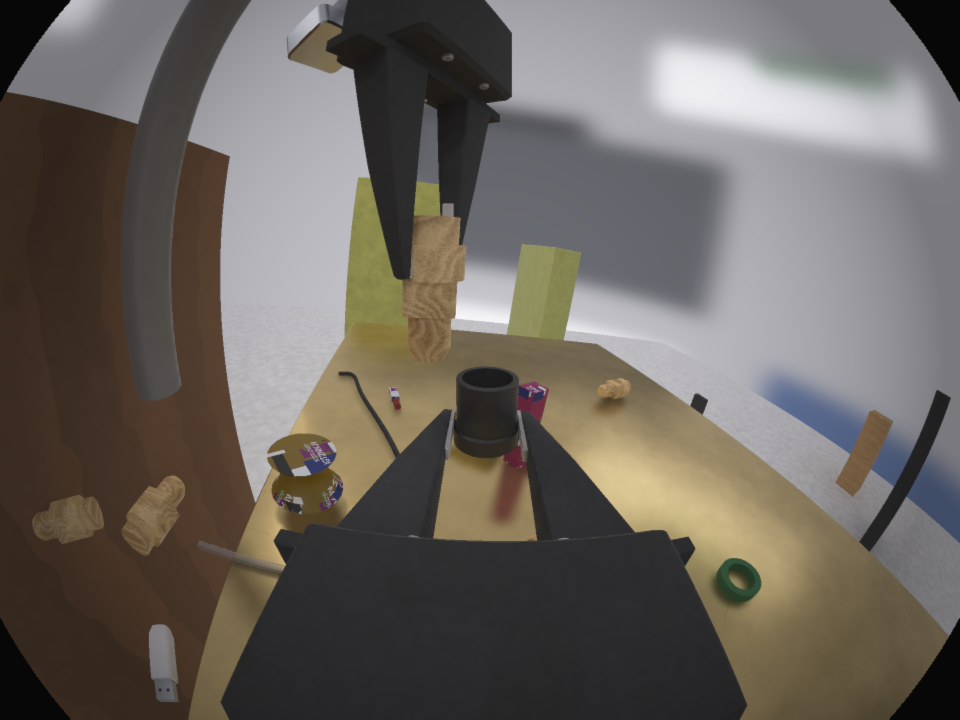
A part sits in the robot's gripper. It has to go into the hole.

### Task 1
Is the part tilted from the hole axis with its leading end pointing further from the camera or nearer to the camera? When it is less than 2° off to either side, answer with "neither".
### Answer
neither
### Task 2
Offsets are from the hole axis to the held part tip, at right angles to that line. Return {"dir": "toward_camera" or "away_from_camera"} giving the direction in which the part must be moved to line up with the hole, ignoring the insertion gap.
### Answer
{"dir": "toward_camera"}
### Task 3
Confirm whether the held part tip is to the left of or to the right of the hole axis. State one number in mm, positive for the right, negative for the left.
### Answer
-27.7
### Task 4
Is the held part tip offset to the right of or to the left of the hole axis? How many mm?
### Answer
left, 27.7 mm
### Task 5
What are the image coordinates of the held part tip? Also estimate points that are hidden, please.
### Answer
[428, 357]
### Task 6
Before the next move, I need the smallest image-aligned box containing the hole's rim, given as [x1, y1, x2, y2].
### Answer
[462, 368, 513, 388]
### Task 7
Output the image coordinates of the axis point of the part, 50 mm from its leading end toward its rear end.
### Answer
[431, 255]
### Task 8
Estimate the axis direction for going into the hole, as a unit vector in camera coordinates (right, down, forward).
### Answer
[-0.02, 0.94, 0.34]
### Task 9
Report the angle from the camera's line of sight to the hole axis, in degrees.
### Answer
67°
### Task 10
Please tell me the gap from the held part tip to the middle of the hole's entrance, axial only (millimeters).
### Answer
2.7 mm
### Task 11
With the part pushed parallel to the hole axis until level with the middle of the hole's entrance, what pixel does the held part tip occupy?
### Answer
[429, 362]
